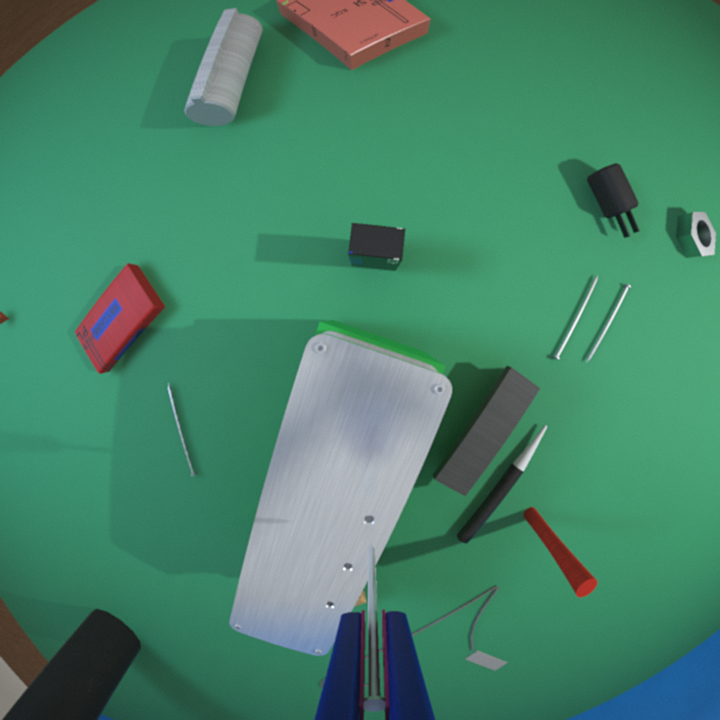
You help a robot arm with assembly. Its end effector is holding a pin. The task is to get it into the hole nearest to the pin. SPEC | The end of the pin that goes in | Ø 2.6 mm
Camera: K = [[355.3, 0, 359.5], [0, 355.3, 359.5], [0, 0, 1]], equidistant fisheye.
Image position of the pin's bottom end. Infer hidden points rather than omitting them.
(371, 544)

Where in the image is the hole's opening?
(369, 520)

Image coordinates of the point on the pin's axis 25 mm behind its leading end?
(372, 584)

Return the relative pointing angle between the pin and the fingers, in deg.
5°

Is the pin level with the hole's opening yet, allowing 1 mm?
No

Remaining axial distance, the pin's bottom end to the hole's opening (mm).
20.6 mm

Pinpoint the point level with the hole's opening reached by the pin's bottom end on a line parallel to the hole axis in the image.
(371, 516)

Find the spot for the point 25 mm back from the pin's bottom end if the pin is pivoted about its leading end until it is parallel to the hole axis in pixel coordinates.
(371, 589)

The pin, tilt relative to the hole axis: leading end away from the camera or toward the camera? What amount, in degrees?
Away, 5°

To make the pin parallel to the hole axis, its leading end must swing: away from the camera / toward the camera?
Toward

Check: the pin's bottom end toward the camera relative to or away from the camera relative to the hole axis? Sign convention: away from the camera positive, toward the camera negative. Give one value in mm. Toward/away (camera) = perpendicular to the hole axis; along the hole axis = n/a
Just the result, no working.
-1.7

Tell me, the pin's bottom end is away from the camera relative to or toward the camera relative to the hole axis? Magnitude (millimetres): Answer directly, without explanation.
Toward, 1.7 mm
